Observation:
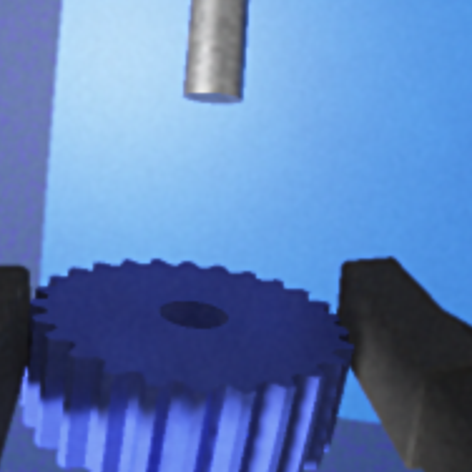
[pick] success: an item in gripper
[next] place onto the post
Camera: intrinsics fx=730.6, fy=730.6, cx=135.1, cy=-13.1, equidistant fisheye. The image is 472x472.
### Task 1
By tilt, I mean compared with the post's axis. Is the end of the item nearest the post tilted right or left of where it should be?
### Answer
right
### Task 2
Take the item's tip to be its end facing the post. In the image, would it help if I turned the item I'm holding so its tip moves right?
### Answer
No
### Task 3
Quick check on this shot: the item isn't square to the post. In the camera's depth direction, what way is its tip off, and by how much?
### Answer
Toward the camera, 17°
